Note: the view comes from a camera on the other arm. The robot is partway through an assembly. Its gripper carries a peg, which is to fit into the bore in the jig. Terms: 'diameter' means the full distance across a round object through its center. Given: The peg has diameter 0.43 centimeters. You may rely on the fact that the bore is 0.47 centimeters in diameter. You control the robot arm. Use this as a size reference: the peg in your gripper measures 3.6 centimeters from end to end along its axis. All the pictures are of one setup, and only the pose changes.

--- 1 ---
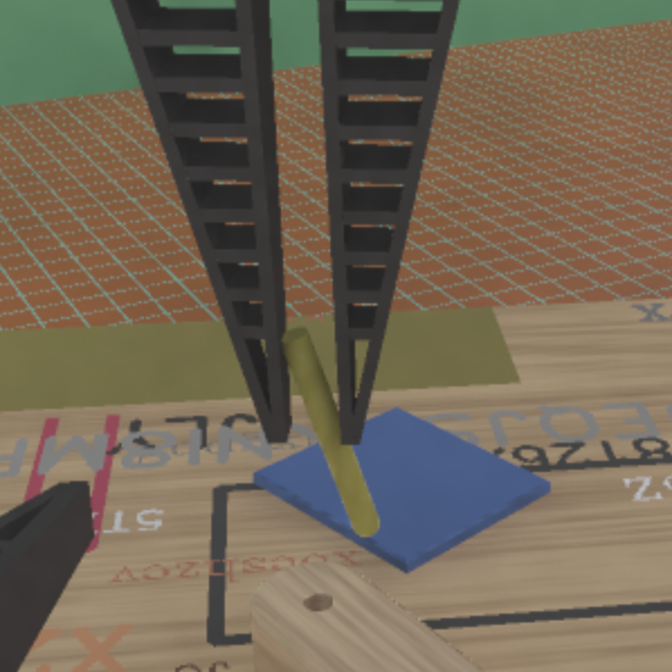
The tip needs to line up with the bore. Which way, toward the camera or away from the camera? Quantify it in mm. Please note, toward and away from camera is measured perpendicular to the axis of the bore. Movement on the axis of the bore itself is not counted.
Away, 5.0 mm
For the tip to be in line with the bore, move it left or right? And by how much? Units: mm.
Left, 8.8 mm
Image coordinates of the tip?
(370, 534)
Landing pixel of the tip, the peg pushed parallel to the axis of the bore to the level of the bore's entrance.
(372, 617)

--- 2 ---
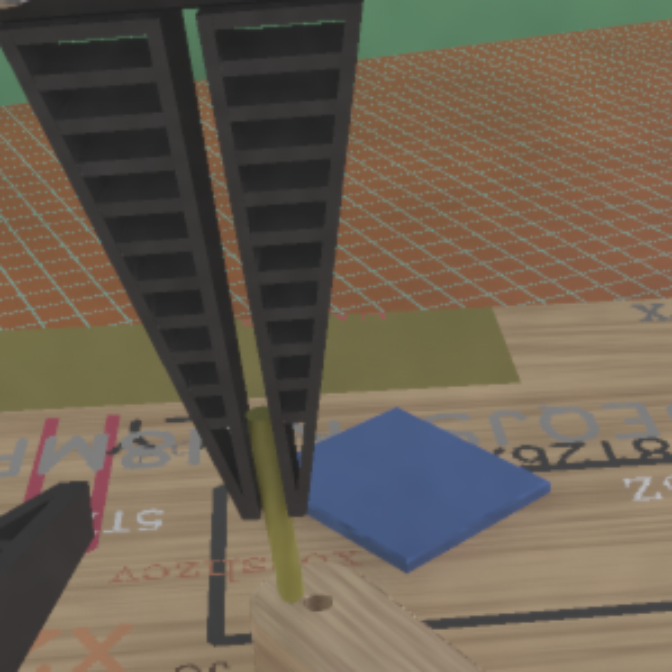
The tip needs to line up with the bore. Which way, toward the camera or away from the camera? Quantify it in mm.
Away, 0.3 mm
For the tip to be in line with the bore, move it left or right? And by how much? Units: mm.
Right, 4.1 mm
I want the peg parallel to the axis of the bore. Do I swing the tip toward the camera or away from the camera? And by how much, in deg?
Toward, 2°
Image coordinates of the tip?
(293, 599)
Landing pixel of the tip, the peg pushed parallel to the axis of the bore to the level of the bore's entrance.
(293, 604)

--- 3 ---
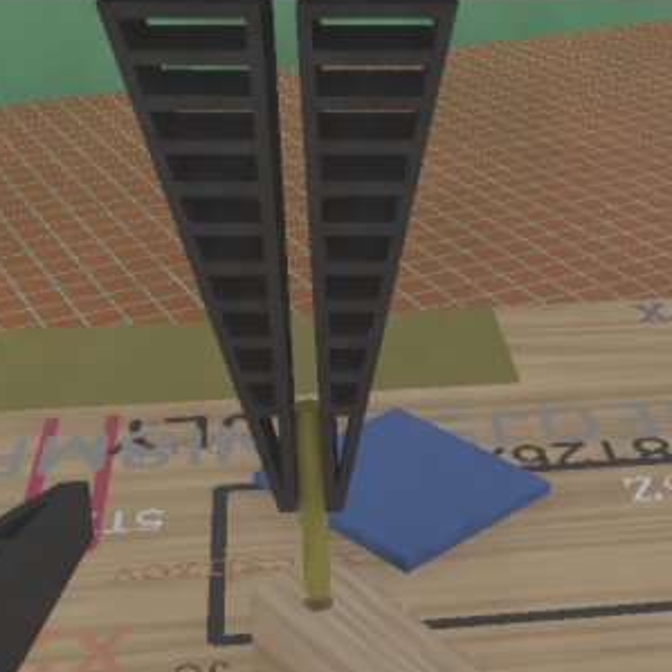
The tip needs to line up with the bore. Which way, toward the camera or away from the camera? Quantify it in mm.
0.0 mm
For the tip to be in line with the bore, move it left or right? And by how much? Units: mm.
0.0 mm
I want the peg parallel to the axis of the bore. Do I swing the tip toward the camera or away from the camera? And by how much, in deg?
0°
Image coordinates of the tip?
(318, 597)
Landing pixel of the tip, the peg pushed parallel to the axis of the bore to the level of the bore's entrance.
(318, 602)

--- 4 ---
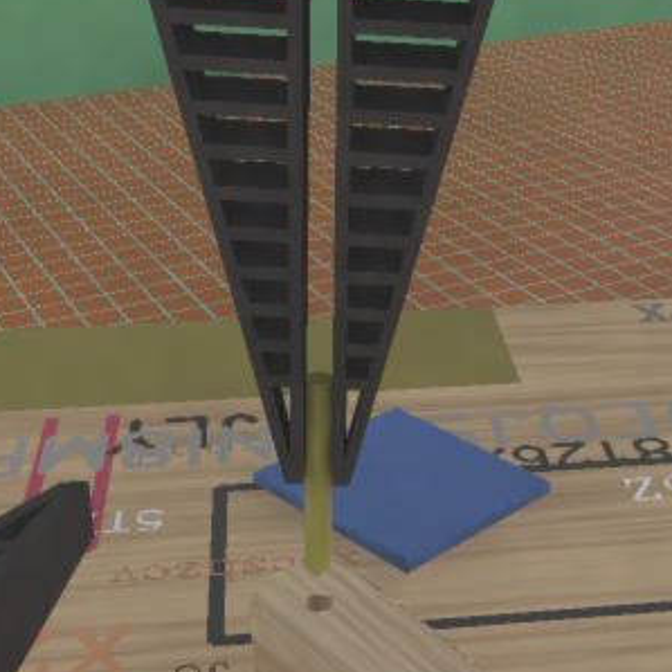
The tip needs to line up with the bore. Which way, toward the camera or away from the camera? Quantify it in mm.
Toward, 1.8 mm
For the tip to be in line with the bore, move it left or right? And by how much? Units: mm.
Left, 0.1 mm
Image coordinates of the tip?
(317, 572)
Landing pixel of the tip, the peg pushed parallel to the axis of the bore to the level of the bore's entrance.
(318, 595)

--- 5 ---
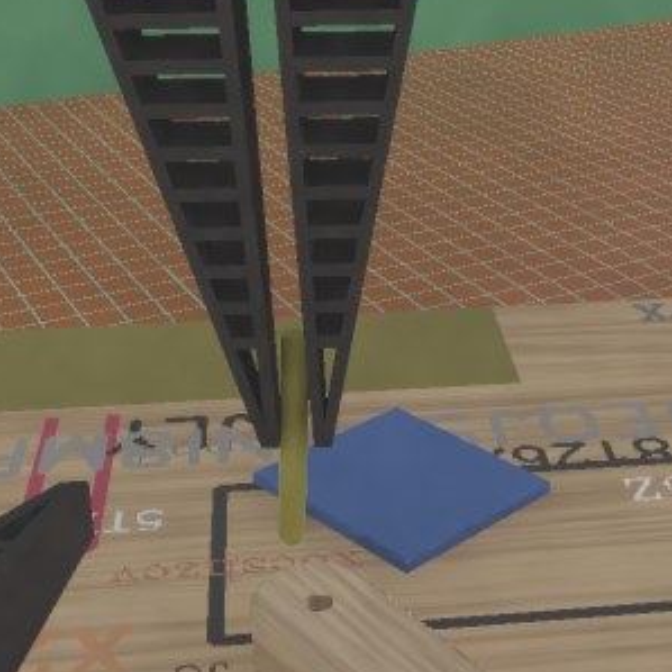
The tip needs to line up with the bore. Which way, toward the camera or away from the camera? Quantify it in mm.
Toward, 1.0 mm
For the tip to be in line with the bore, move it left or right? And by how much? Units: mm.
Right, 3.8 mm
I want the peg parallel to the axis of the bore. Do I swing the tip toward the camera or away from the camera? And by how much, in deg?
Away, 5°
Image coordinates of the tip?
(291, 543)
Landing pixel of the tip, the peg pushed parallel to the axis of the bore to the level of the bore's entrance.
(295, 600)

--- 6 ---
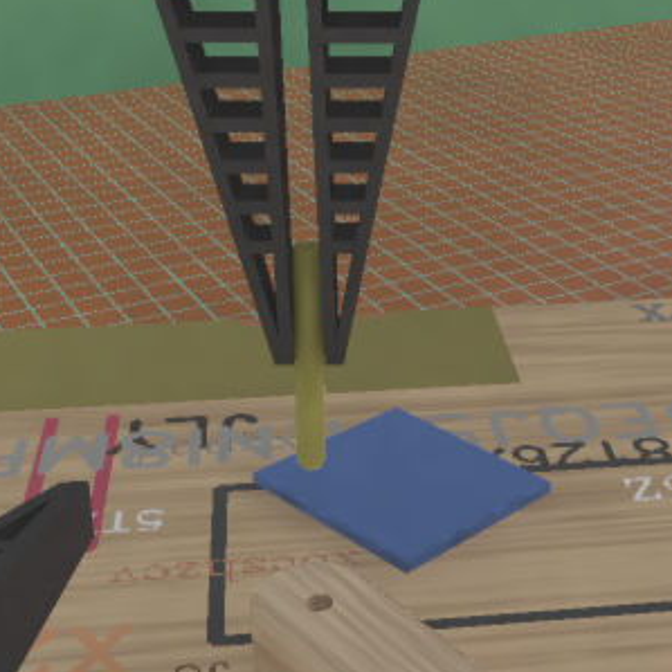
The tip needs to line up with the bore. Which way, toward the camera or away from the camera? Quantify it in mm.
0.0 mm
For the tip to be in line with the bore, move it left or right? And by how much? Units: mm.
0.0 mm
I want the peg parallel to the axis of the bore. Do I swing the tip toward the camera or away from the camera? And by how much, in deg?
Away, 3°
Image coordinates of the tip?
(310, 468)
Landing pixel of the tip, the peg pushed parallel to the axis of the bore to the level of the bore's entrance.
(318, 602)
